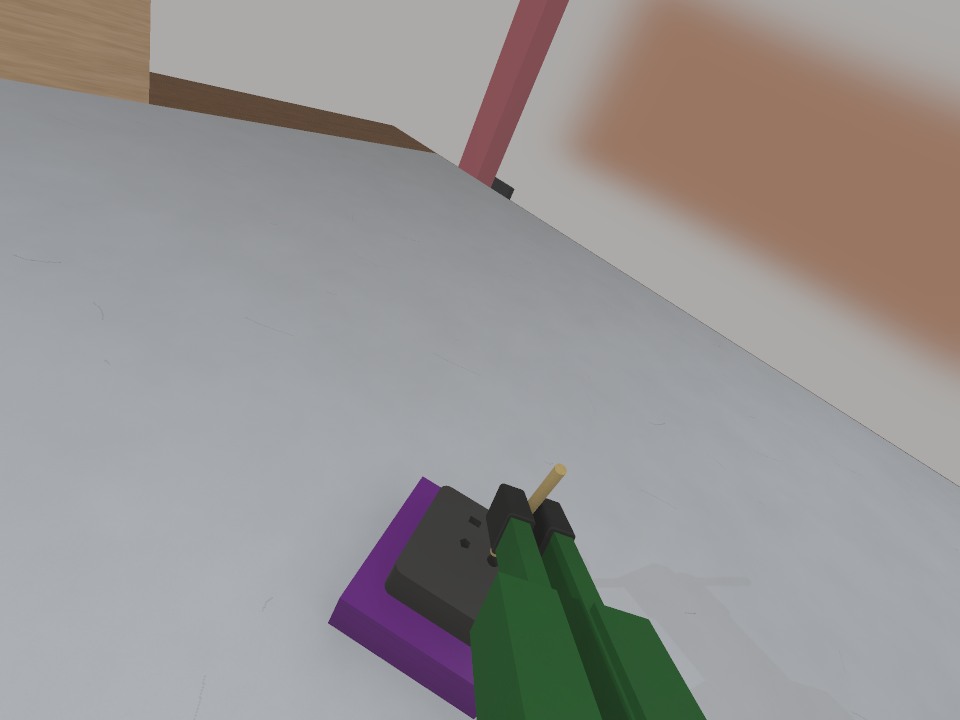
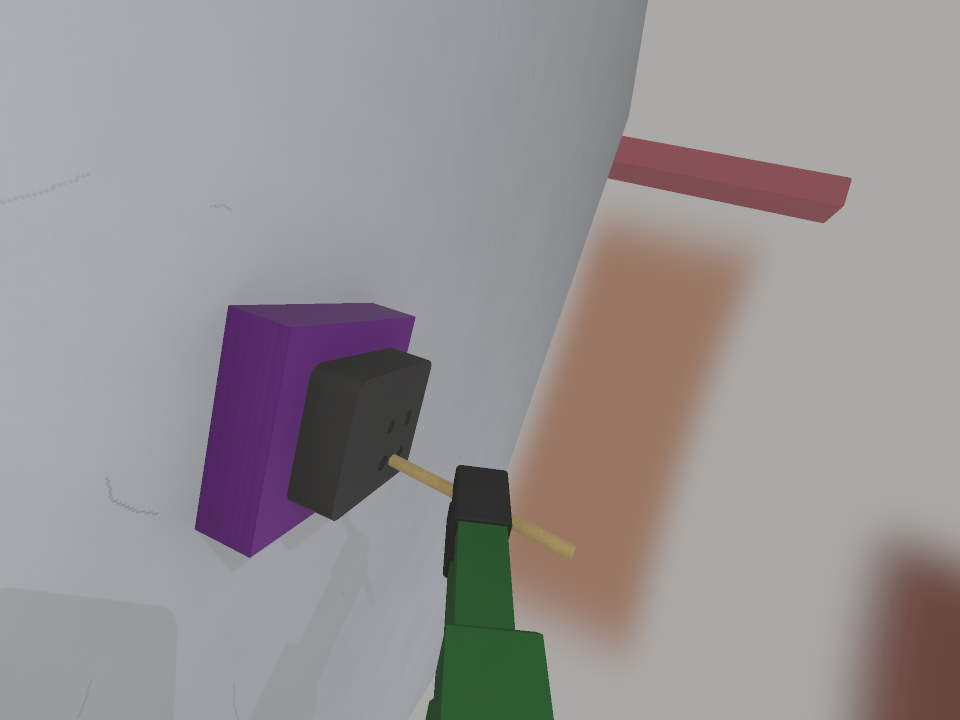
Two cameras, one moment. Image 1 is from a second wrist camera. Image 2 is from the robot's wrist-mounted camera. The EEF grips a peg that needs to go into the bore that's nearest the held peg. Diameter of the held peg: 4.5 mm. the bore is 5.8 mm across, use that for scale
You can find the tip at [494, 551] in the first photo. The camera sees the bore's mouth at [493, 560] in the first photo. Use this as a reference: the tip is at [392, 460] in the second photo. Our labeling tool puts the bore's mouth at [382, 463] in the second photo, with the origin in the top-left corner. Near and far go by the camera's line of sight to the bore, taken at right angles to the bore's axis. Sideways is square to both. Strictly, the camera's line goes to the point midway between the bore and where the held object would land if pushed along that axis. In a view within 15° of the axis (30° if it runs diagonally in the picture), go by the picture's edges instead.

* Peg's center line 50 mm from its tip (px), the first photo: [538, 496]
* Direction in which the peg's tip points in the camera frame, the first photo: [-0.30, 0.68, 0.67]
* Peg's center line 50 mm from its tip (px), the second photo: [514, 523]
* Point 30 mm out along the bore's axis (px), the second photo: [458, 495]
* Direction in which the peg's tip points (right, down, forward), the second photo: [-0.85, -0.31, 0.43]
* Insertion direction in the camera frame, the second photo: [-0.92, -0.31, 0.25]
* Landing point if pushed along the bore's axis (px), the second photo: [387, 457]
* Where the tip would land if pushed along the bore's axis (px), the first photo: [492, 554]
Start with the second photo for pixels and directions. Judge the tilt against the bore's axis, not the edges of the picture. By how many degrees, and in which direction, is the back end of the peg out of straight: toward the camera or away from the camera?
10°, toward the camera
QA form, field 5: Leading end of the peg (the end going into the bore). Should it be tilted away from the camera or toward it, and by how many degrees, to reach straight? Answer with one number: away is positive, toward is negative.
-10°
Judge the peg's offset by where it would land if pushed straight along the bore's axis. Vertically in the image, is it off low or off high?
High
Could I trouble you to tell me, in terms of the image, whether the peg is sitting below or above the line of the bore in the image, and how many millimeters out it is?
Above, 2.4 mm
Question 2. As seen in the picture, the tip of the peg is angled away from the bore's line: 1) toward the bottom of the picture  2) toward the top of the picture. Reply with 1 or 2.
2
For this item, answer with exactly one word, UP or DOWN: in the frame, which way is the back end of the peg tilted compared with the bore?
DOWN
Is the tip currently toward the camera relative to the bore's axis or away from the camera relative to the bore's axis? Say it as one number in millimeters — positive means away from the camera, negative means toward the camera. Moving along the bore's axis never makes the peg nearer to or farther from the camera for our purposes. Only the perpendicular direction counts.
2.1
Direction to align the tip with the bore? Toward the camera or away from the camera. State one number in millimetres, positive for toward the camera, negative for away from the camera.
2.1
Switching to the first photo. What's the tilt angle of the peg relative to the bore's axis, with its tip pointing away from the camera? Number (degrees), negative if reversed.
11
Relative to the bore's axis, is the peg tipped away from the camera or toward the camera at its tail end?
Toward
